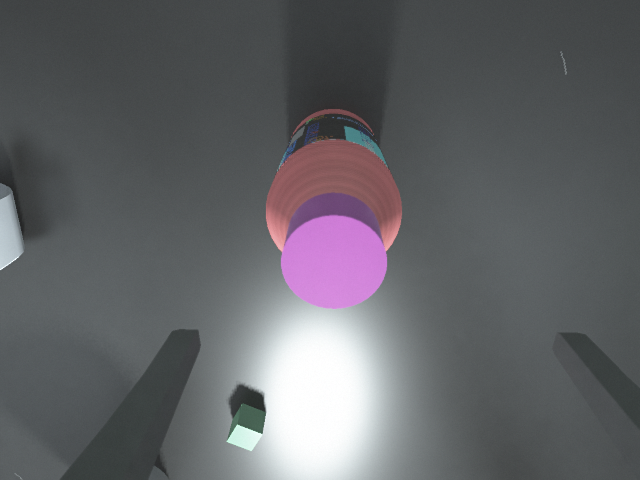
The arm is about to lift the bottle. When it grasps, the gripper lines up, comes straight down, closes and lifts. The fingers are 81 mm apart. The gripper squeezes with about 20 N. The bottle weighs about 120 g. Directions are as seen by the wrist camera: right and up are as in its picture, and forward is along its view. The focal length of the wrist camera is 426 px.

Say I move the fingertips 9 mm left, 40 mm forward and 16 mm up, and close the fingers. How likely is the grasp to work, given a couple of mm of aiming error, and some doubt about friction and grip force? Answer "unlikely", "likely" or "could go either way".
unlikely

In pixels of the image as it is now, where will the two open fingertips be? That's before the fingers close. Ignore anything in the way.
(207, 259) and (459, 260)

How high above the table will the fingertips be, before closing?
94 mm
